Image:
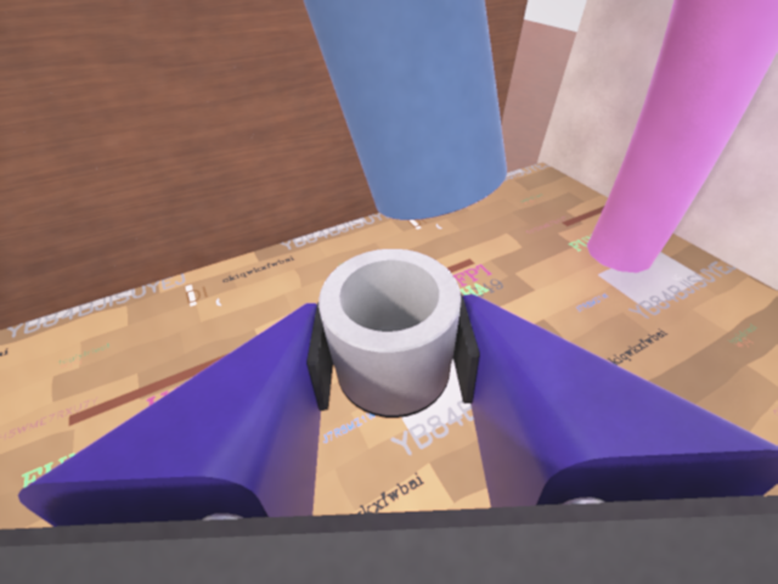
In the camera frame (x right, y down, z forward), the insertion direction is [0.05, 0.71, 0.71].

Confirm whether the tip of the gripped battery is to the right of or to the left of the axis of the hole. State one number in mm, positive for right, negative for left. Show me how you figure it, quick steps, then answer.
Leading end at x=439, y=188, hole at x=389, y=292
Gap along the axis ≈ 25.9 mm
Pushed straight in, it lands at x=431, y=311
Its miss has a component of 42.6 px right
Scale that way ≈ 5.15 px/mm
Offset = 42.6 / 5.15 = 8.3 mm
Final answer: 8.3
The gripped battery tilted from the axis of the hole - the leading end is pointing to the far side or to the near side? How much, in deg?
9° to the near side
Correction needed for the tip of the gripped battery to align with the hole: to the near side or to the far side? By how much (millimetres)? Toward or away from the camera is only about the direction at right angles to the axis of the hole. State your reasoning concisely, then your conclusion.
Leading end at x=439, y=188, hole at x=389, y=292
Gap along the axis ≈ 25.9 mm
Pushed straight in, it lands at x=431, y=311
Its miss has a component of 18.7 px to the near side
Scale that way ≈ 3.77 px/mm
Offset = 18.7 / 3.77 = 5.0 mm
Final answer: 5.0 mm to the far side
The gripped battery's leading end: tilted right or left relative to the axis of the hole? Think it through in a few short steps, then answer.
Leading end at x=439, y=188
10 mm back along its center line: x=421, y=115
If it were straight, that would be at x=443, y=115
The difference has a component of 21.9 px left
At about 8.16 px/mm, that's 21.9 / 8.16 = 2.7 mm
Its back end leans asin(2.7 / 10) = 16° that way, so its leading end points right
Final answer: Right
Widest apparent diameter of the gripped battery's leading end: 135 px
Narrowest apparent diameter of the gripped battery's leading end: 50 px
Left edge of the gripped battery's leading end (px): x=377, y=206
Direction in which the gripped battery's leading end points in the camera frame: [0.31, 0.78, 0.55]
